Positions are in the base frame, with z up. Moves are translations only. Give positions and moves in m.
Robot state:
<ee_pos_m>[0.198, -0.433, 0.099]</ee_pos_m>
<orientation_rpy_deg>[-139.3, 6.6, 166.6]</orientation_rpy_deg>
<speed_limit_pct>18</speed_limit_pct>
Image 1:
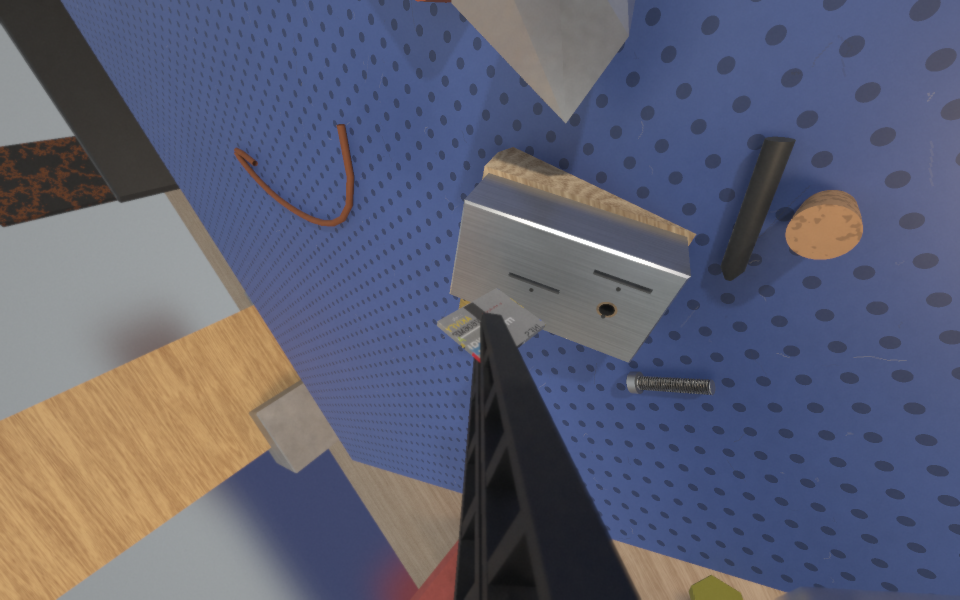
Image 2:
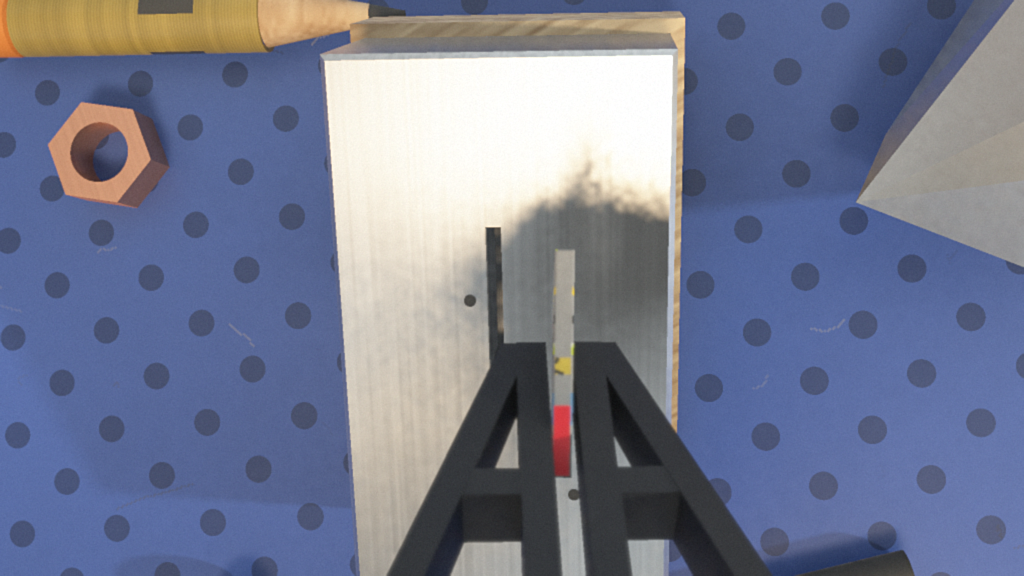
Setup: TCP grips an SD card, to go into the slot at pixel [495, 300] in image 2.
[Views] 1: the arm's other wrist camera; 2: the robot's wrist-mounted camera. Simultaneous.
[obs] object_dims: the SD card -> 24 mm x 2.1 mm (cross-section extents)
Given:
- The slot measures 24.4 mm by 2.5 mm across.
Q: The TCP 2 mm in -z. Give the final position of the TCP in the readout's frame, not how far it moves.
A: [0.198, -0.433, 0.097]
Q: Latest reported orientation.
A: [-139.3, 6.6, 166.6]
